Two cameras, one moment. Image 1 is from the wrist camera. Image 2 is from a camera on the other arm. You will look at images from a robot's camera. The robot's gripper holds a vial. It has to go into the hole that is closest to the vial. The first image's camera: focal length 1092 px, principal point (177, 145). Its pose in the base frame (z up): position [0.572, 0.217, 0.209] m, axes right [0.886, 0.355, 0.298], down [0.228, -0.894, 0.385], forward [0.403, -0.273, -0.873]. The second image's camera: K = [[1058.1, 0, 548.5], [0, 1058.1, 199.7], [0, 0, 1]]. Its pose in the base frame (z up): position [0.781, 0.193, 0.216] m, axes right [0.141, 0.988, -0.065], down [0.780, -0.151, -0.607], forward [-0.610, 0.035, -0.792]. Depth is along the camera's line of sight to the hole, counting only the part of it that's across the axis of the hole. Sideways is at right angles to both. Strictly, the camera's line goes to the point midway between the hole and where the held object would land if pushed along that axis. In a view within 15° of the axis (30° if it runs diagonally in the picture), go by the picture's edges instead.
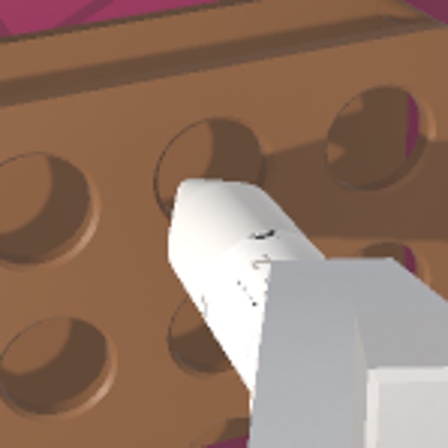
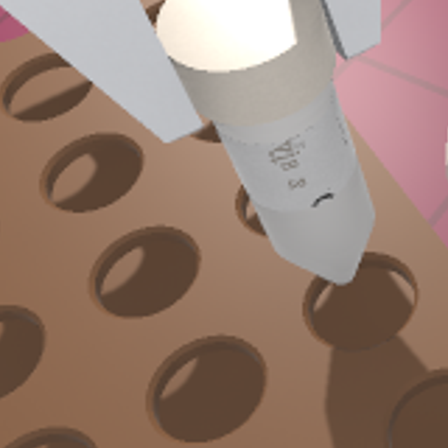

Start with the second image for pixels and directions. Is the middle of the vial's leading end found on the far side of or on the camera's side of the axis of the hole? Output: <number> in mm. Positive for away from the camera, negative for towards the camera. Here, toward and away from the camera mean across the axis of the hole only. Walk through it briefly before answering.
The second image: tip at (342, 274), hole at (360, 300)
The first image: tip at (190, 191), hole at (215, 176)
Let g be the gap along the axis, d the offset away from the second image's camera, and s the offset to the right in the second image
s ≈ -1.4 mm
In the second image it looks 6.3 mm out along the axis: 0.57 g + 0.82 d = 6.3
In the first image it looks -0.7 mm out along the axis: 0.52 g - 0.56 d - 0.64 s = -0.7
Solving: g = 3.0 mm, d = 5.6 mm
=> 5.6
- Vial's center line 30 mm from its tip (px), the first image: (251, 272)
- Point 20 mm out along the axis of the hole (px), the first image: (254, 225)
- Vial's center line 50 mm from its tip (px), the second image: (277, 110)
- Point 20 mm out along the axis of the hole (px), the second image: (338, 243)
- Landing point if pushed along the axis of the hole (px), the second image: (345, 281)
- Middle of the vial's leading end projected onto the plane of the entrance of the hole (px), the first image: (185, 184)
